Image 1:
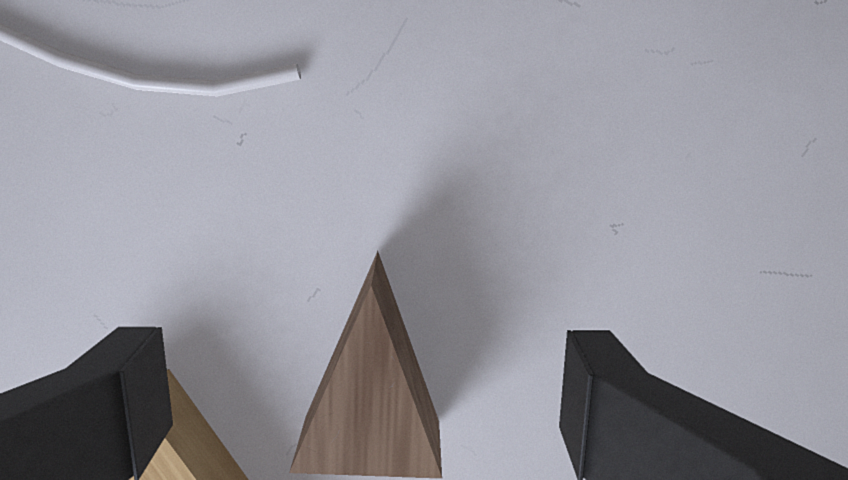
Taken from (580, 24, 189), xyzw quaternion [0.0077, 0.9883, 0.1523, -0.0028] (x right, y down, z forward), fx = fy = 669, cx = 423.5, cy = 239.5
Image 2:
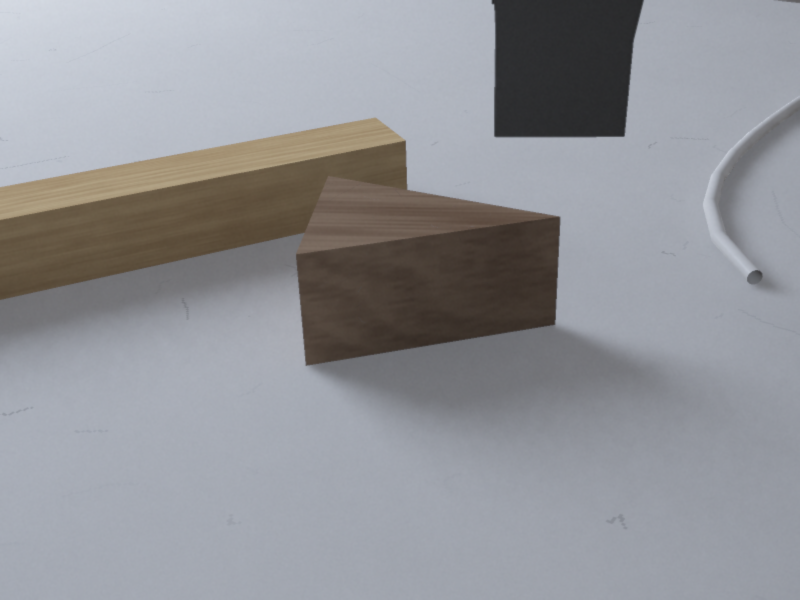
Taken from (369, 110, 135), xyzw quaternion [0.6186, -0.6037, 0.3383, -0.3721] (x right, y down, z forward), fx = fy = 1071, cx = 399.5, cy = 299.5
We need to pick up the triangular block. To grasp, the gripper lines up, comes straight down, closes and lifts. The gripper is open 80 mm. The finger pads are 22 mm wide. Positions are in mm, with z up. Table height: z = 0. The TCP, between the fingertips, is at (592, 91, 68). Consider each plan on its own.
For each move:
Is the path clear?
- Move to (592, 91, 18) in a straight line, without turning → Yes.
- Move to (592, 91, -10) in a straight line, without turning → No.
